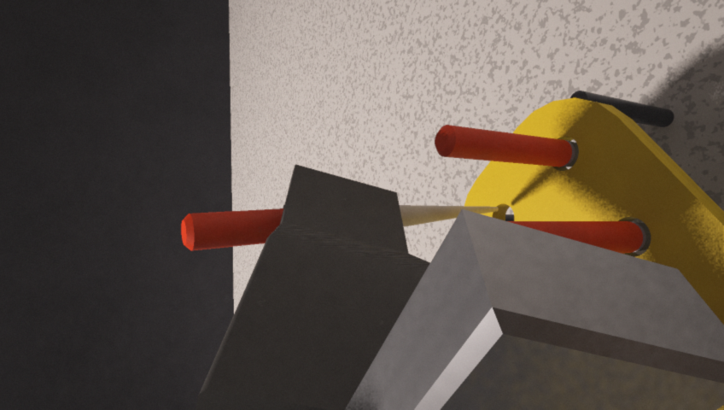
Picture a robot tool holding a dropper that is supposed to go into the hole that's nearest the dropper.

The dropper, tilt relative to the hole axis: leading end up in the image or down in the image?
up
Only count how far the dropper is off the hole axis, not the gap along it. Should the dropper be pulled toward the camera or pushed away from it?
pushed
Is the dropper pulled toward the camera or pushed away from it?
pulled
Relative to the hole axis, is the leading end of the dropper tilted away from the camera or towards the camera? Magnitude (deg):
away, 5 degrees
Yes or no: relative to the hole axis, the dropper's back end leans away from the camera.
no
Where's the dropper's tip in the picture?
(496, 208)
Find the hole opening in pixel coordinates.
(502, 218)
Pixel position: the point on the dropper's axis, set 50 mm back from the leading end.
(326, 221)
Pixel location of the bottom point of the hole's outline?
(502, 233)
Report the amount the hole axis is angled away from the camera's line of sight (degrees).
44 degrees
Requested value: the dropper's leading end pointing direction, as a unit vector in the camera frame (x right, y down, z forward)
[0.84, -0.05, 0.54]
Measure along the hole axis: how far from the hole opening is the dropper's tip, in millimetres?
4.1 mm
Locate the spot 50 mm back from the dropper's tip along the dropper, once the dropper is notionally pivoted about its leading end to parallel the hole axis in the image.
(317, 205)
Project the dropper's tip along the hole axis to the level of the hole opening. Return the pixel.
(507, 209)
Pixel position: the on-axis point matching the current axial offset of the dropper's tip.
(491, 218)
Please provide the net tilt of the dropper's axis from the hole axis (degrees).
6 degrees
